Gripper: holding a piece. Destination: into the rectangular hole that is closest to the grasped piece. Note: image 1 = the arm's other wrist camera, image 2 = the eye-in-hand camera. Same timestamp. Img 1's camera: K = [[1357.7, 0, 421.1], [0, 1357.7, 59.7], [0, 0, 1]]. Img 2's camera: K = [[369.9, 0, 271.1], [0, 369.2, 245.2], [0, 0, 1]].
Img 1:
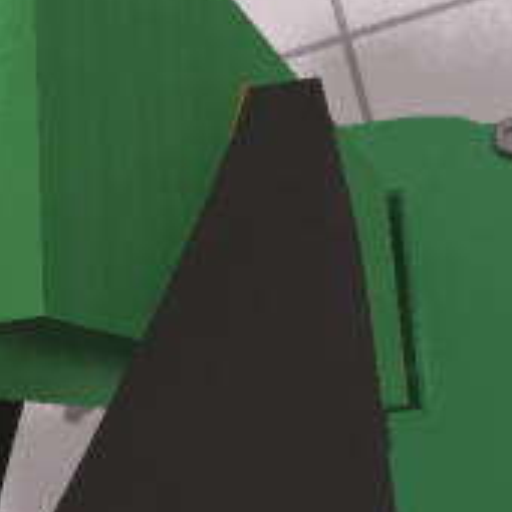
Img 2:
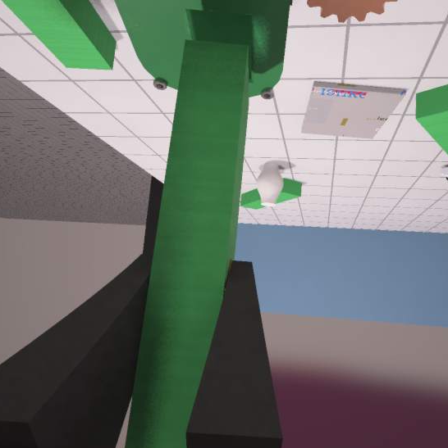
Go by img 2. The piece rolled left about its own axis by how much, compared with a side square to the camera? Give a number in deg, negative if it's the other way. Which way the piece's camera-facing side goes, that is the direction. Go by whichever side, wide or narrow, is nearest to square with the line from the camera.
9
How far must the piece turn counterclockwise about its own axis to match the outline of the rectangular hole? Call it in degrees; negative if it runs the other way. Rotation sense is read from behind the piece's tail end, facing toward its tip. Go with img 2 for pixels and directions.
0
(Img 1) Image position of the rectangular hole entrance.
(340,308)
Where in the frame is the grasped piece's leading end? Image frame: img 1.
(325,300)
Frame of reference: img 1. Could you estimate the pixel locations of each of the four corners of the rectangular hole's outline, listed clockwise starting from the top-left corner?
(263,213), (397,195), (420,408), (280,425)
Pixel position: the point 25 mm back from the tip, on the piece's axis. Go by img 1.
(284,278)
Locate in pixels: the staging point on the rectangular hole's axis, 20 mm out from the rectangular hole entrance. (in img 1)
(311,293)
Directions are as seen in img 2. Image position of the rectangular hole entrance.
(223,50)
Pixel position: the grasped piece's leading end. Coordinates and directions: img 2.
(220,75)
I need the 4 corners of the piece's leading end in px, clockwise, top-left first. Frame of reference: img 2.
(185,39), (248,45), (249,103), (198,99)
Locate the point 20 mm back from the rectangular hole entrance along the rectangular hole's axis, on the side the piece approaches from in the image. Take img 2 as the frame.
(218,96)
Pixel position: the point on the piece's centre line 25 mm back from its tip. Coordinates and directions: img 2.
(213,136)
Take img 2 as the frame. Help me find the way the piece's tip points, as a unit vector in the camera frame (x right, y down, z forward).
[0.07, -0.97, 0.24]
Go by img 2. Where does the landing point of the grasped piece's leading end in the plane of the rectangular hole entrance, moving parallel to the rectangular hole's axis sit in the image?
(223,50)
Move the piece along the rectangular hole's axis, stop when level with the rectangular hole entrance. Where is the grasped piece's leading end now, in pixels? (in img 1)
(339,308)
